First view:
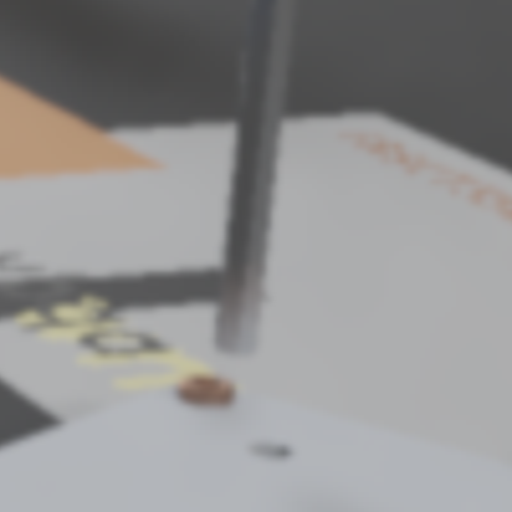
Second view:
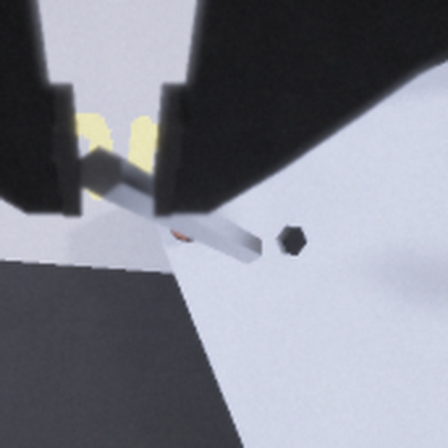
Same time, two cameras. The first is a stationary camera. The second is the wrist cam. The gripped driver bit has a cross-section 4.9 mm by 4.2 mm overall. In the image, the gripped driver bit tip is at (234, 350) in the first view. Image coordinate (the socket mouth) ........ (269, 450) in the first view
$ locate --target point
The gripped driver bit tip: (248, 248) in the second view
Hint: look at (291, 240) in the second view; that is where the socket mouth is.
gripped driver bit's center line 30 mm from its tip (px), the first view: (264, 78)
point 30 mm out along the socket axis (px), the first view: (289, 176)
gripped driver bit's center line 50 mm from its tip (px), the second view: (170, 208)
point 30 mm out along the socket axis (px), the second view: (250, 222)
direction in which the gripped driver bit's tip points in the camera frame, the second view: [0.28, -0.03, 0.96]
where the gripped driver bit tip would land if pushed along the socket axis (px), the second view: (261, 253)
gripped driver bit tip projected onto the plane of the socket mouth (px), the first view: (228, 438)
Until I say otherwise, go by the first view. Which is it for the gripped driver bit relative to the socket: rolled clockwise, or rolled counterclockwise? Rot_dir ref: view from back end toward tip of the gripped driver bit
clockwise
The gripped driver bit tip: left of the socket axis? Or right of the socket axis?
left
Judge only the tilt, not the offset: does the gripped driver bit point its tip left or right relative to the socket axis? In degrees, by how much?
left, 2°
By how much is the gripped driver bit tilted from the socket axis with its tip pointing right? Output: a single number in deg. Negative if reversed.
-2
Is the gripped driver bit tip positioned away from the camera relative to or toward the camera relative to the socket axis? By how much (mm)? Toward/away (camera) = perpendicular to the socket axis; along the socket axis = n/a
away, 2.7 mm
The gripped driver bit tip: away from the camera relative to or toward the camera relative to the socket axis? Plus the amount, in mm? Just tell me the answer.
away, 2.7 mm
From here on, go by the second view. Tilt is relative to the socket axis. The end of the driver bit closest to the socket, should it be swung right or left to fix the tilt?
It should be swung right.
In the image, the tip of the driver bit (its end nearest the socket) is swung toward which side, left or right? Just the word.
left
